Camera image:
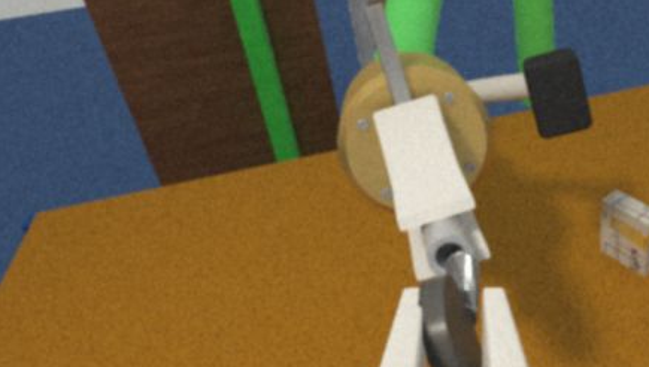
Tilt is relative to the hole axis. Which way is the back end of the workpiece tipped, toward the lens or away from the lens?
Away from the lens
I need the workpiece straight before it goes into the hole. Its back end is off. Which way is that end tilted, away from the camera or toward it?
Away from the camera.
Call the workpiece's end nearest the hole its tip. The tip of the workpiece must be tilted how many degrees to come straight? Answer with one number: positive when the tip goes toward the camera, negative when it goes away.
-2.7°
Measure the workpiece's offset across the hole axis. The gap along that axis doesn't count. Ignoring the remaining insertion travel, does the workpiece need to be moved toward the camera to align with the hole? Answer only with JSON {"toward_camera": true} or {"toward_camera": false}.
{"toward_camera": false}
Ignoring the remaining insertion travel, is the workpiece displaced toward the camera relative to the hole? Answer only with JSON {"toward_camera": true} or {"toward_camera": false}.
{"toward_camera": true}
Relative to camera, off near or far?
Near
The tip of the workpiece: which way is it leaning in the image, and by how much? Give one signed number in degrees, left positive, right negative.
-11.5°
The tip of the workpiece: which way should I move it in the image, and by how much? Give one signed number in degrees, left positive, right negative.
11.5°
